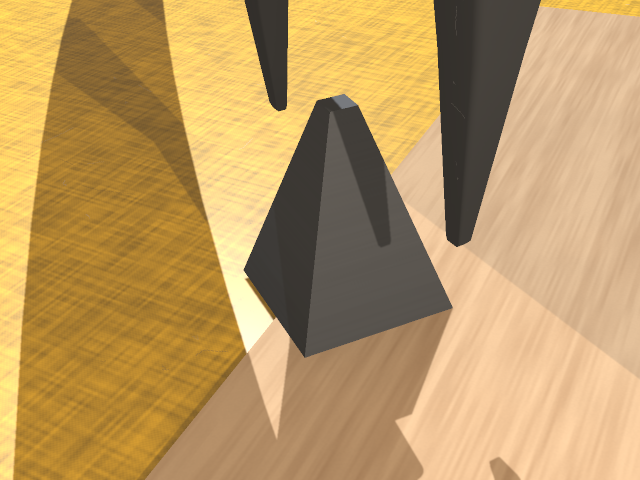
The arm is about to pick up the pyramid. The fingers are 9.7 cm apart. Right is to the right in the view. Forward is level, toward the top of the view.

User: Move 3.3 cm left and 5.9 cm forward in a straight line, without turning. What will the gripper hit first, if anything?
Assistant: The pyramid
